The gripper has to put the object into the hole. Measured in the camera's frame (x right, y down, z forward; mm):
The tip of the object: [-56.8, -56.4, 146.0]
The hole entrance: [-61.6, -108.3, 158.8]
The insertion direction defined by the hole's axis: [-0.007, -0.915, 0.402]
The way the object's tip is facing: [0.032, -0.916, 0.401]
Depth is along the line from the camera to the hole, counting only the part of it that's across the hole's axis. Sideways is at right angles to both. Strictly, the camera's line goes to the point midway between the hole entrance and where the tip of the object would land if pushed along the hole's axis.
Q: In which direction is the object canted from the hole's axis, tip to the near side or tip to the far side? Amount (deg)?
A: near side, 1.2°
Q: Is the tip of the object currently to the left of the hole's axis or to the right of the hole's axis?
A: right
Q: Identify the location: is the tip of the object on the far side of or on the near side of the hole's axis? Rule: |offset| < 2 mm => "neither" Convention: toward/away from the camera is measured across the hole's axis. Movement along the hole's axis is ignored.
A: far side
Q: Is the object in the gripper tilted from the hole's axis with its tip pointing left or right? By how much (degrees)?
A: right, 1.9°
